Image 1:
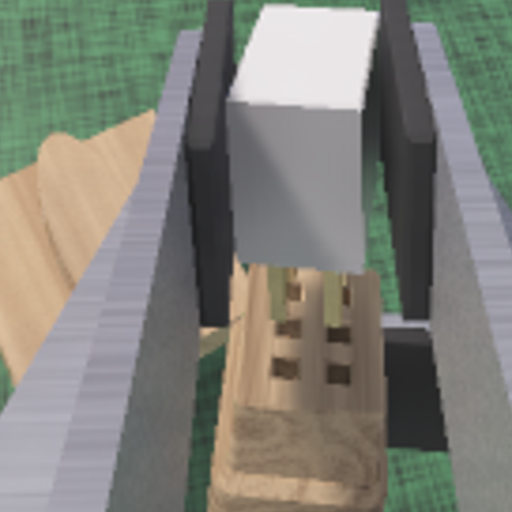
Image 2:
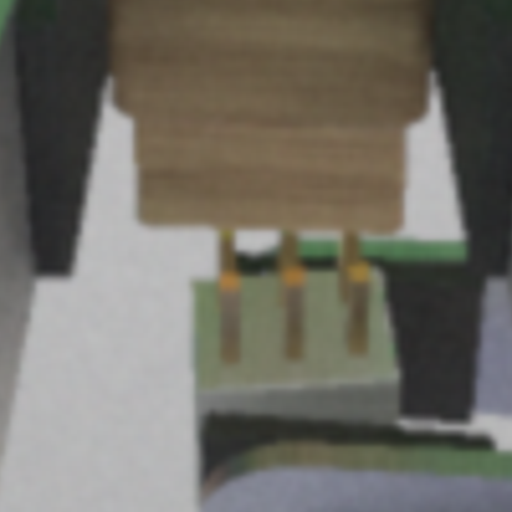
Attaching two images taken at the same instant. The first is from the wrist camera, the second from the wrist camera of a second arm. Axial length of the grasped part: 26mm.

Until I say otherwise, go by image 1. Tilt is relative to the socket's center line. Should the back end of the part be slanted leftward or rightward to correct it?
It should be slanted rightward.
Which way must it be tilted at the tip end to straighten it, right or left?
left
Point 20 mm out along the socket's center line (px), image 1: (334, 169)
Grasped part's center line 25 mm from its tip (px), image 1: (308, 55)
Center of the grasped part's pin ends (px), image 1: (314, 278)
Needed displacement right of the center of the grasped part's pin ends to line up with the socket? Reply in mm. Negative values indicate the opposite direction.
0.6
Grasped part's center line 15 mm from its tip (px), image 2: (290, 381)
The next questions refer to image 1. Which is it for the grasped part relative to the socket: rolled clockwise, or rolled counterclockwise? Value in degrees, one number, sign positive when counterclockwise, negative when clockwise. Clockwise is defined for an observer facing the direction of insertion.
-7
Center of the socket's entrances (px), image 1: (313, 328)
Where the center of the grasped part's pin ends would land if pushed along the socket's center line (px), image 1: (306, 339)
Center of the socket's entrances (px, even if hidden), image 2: (273, 170)
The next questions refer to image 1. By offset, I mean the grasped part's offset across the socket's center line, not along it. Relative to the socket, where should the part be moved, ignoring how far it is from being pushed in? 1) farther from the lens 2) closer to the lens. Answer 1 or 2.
1
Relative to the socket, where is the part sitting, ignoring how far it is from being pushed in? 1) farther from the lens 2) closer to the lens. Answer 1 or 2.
2
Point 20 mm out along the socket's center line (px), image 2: (272, 377)
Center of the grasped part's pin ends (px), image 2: (291, 251)
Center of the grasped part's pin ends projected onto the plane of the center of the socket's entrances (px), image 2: (292, 166)
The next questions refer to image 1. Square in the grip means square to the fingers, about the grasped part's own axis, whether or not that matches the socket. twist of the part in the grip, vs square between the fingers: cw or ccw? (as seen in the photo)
cw
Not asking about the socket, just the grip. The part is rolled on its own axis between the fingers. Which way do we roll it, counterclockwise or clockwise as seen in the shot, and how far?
Counterclockwise, 10°
